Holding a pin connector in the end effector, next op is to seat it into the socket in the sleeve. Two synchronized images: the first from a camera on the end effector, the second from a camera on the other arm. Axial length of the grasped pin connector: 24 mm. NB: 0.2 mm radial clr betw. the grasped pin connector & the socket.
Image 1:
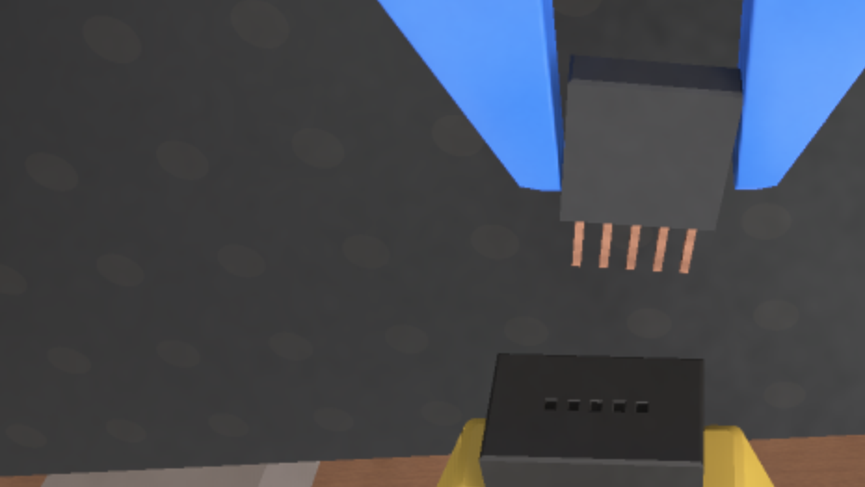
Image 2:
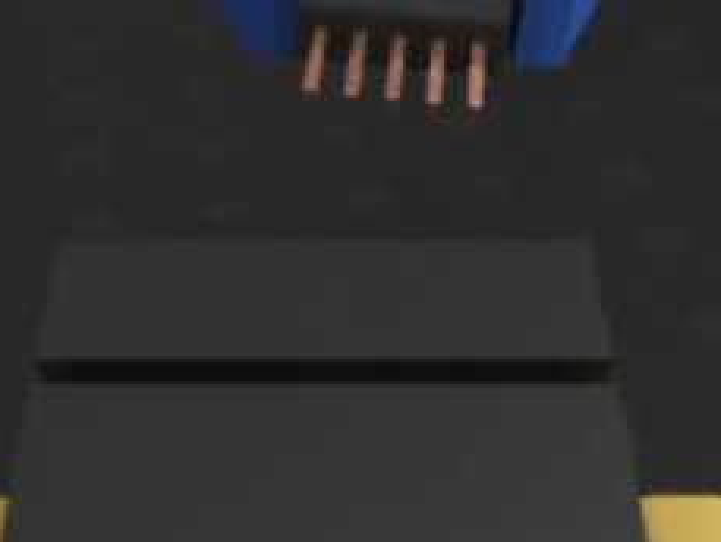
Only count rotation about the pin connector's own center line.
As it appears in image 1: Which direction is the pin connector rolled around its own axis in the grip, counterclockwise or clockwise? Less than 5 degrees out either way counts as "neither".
neither

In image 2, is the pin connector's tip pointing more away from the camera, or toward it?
toward
